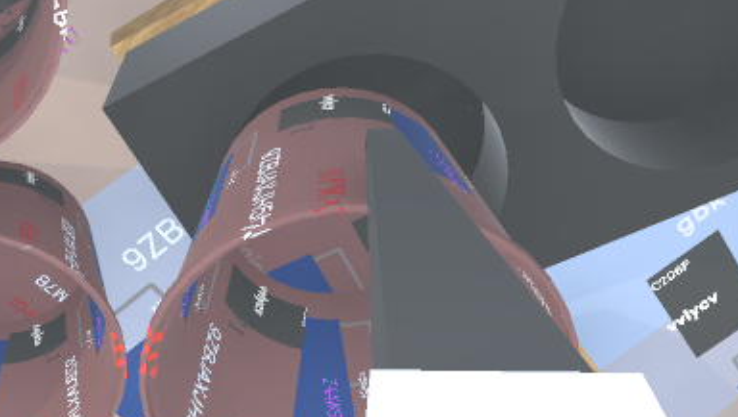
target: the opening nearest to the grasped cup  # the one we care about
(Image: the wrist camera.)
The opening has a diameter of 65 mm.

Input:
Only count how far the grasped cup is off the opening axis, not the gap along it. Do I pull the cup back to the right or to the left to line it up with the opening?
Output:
right
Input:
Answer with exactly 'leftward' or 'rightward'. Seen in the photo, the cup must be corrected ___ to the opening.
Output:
rightward
